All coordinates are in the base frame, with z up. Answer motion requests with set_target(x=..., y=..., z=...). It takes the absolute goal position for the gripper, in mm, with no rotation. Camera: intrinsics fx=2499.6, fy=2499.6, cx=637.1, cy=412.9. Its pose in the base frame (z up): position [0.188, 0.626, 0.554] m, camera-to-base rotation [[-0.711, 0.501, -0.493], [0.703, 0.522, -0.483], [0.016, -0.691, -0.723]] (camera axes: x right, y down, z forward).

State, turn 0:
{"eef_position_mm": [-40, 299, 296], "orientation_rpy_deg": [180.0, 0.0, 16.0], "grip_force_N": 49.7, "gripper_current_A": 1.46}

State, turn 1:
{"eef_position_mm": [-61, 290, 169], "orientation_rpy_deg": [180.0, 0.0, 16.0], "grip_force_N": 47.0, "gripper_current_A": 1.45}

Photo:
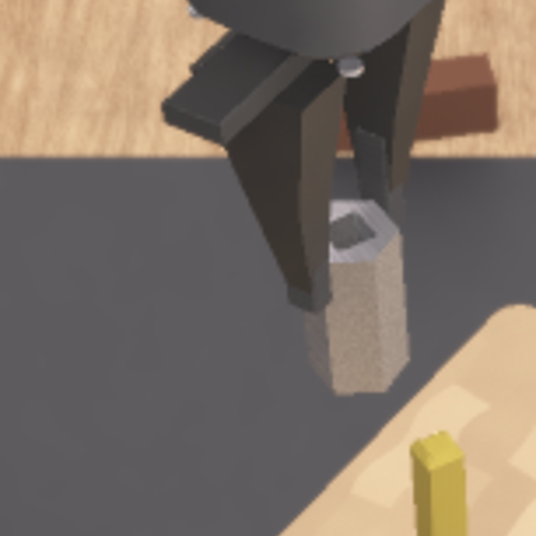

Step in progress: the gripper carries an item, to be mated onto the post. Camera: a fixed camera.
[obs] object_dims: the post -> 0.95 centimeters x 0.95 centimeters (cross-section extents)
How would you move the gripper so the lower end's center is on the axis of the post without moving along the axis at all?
set_target(x=-58, y=321, z=169)

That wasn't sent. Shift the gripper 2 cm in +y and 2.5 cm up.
set_target(x=-61, y=310, z=194)
